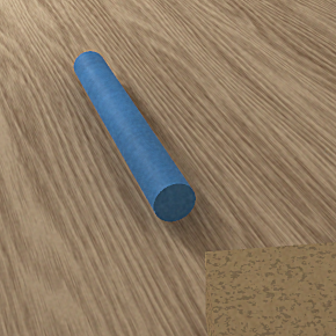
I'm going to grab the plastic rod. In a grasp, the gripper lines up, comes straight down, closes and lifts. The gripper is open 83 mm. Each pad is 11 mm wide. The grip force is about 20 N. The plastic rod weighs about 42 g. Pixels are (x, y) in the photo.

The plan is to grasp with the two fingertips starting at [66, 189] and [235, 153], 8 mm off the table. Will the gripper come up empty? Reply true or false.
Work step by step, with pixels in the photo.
Way in: clear.
The fingers overlap it by 12 mm from their tips.
Width at the pads: 19 mm
Once gripped, the pads press on it head-on.
Weight: about 42 g
Center of mass: [124, 122], 50 mm horizontally from the middle of where it's gripped
The pads can hold that.
Answer: false
